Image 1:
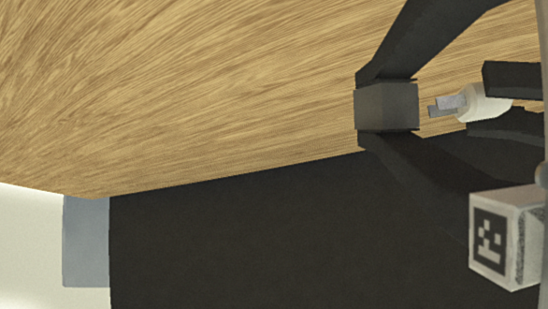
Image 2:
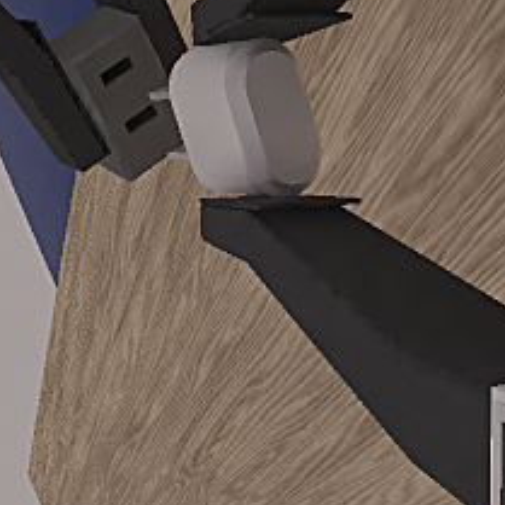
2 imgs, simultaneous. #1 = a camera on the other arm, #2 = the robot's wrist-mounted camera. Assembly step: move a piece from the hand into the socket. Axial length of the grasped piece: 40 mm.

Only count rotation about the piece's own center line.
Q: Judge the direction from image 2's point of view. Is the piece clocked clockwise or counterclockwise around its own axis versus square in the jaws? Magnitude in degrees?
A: 18° counterclockwise
